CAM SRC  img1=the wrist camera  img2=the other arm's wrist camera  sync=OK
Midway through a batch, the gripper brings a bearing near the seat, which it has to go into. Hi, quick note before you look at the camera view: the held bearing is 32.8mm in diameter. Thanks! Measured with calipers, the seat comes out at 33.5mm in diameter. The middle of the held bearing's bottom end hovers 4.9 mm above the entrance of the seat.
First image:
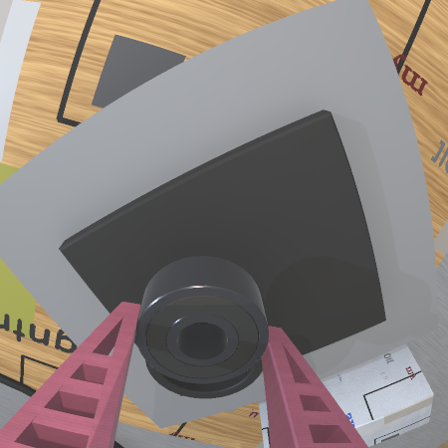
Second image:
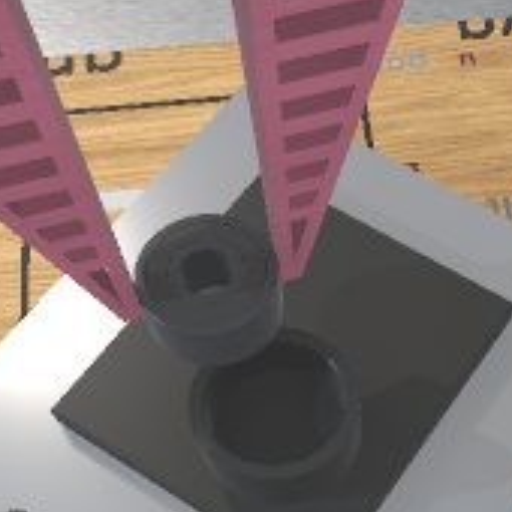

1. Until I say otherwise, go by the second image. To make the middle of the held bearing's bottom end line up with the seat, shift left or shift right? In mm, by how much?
8.4 mm right

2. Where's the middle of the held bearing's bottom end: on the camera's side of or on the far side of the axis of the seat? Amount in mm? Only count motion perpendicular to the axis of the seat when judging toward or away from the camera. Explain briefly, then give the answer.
The second image: leading end at (215, 307), seat at (274, 400)
The first image: leading end at (202, 308), seat at (205, 362)
Let g be the gap along the axis, d the offset away from the second image's camera, and s the offset to the right in the second image
s ≈ -8.4 mm
In the second image it looks 24.2 mm out along the axis: 0.5 g + 0.87 d + 0.04 s = 24.2
In the first image it looks -14.8 mm out along the axis: 0.73 g - 0.66 d + 0.19 s = -14.8
Solving: g = 4.9 mm, d = 25.4 mm
=> 25.4 mm to the far side

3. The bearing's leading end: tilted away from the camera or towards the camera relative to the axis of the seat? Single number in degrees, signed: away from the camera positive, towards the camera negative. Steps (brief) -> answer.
If it were straight, the bearing would be seen about 37° from end-on
It's seen about 37° from end-on
Its tail end leans 37 - 37 = 0°
=> 0

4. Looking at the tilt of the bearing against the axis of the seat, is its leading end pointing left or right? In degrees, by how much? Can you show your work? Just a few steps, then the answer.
Leading end at (215, 307)
10 mm back along its center line: (208, 281)
If it were straight, that would be at (208, 281)
The difference has a component of 0.0 px right
At about 4.38 px/mm, that's 0.0 / 4.38 = 0.0 mm
Its tail end leans asin(0.0 / 10) = 0° that way
=> 0 degrees
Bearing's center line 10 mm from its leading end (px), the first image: (202, 332)
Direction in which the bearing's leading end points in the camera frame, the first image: [0.04, -0.56, 0.83]
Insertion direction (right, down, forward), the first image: [0.04, -0.56, 0.83]
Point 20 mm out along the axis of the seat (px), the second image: (265, 354)
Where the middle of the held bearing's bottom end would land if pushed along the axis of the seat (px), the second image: (219, 319)
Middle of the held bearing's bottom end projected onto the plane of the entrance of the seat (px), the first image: (202, 297)

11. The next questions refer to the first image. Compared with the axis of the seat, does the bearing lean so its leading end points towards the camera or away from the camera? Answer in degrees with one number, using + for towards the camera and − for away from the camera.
0
